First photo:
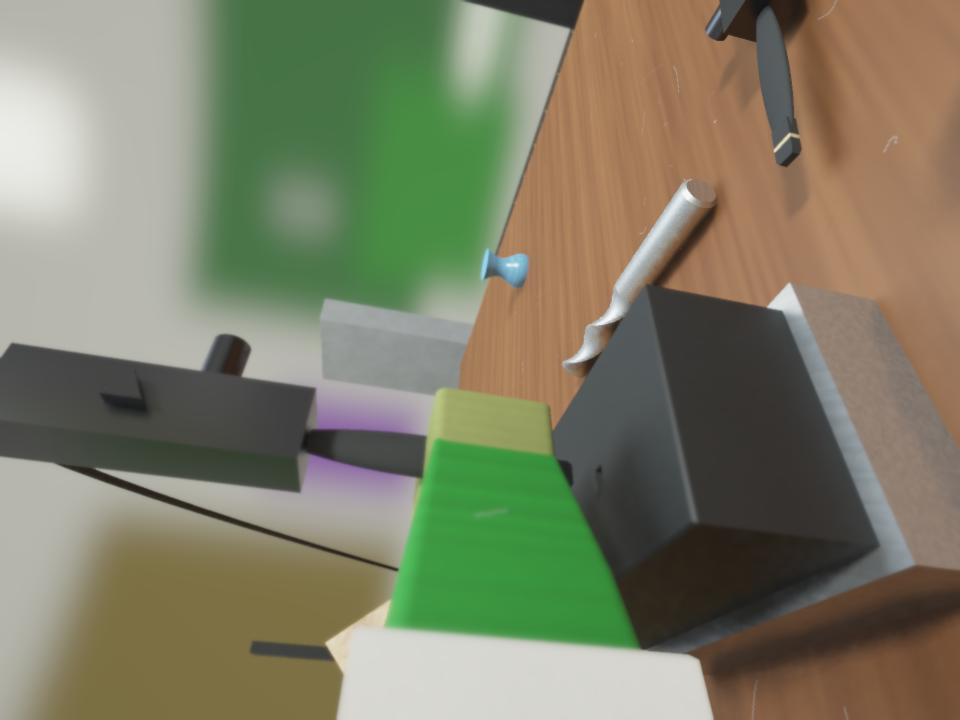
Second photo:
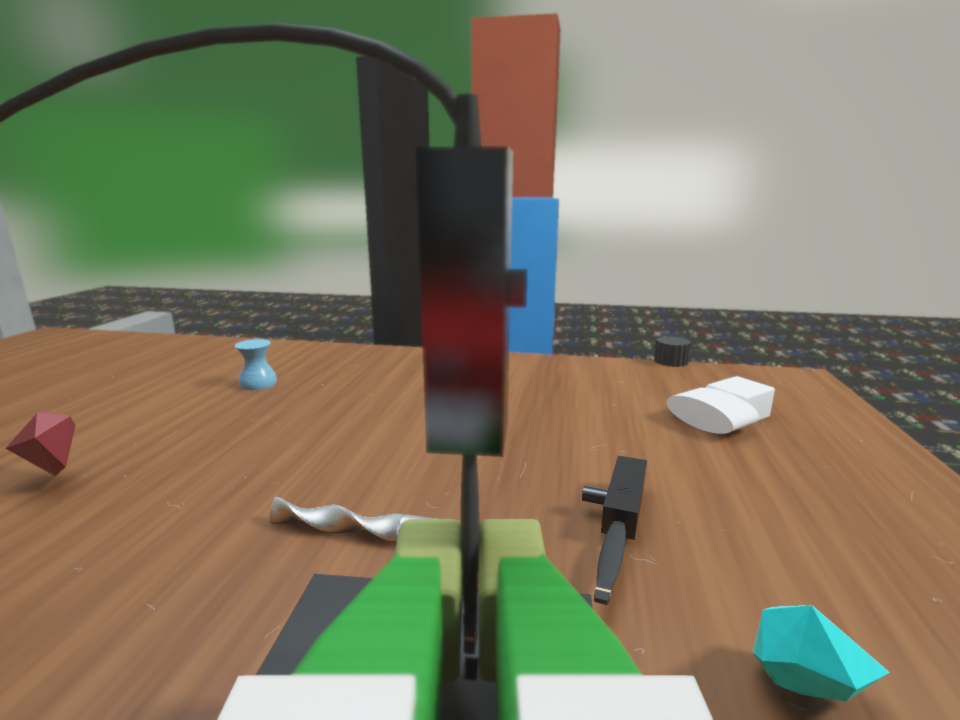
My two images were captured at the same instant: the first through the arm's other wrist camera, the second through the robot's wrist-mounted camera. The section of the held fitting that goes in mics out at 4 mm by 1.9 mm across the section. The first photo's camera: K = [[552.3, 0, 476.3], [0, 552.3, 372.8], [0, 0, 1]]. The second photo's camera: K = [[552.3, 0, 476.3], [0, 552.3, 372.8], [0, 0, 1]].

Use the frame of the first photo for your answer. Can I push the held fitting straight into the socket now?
Yes. It's lined up and straight, so push it straight in.
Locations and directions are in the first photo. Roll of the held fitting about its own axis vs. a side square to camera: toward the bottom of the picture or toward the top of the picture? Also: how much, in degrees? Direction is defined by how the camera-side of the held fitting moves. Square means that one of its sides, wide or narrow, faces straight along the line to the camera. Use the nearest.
29 degrees up
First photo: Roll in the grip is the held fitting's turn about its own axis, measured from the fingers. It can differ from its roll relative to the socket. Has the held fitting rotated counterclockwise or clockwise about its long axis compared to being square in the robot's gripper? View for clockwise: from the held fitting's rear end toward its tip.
clockwise
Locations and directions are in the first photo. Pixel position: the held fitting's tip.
(571, 476)
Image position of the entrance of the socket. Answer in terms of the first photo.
(599, 481)
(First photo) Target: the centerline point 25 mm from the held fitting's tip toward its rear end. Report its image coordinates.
(406, 454)
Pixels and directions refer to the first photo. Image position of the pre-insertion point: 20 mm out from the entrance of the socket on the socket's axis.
(470, 464)
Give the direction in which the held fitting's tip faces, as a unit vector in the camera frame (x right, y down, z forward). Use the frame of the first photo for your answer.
[0.98, 0.16, 0.15]
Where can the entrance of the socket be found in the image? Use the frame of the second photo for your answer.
(470, 668)
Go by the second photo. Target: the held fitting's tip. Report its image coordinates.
(470, 646)
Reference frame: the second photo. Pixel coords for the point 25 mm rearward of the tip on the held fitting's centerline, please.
(469, 519)
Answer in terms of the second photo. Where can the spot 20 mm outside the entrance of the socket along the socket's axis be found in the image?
(469, 571)
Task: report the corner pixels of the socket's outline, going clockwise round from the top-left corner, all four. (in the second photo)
(465, 656), (478, 658), (475, 680), (461, 678)
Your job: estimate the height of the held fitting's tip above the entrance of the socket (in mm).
4.5
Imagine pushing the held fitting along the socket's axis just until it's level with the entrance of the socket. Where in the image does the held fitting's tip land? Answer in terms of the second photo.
(470, 667)
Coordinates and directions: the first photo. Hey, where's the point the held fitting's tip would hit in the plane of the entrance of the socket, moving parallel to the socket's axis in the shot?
(599, 480)
